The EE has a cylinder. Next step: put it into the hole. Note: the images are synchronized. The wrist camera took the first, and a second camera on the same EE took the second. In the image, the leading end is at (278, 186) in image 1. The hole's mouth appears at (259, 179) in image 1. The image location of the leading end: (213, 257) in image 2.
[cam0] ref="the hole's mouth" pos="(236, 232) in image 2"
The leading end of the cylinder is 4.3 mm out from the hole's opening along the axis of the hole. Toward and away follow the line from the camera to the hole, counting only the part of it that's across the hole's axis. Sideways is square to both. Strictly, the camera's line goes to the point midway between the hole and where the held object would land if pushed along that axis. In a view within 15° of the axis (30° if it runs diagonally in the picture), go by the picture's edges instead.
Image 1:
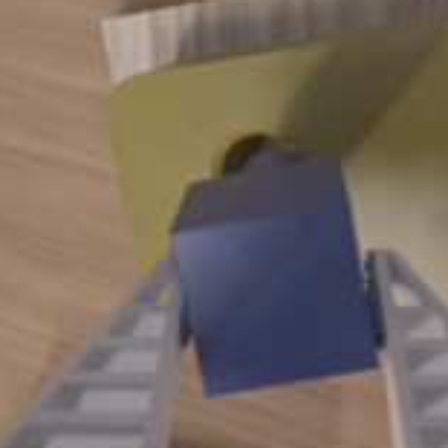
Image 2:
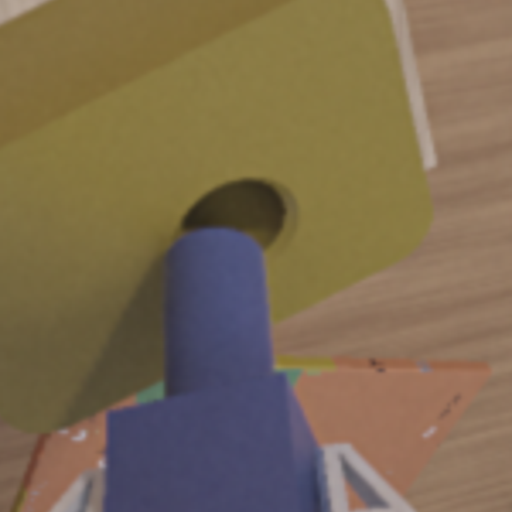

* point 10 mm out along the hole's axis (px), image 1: (245, 189)
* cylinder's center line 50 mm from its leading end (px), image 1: (276, 254)
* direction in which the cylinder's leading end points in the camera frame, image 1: [0.01, -0.18, 0.98]
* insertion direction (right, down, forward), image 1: [0.31, -0.19, 0.93]
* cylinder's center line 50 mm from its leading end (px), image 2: (224, 484)
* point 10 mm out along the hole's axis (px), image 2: (255, 265)
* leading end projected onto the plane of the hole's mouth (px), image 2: (205, 243)
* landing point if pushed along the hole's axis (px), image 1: (283, 181)
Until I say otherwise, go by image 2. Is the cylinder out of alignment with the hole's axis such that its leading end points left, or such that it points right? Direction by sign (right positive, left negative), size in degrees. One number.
17
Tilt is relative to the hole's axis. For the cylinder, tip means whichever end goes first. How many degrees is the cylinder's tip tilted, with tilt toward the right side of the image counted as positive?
17°
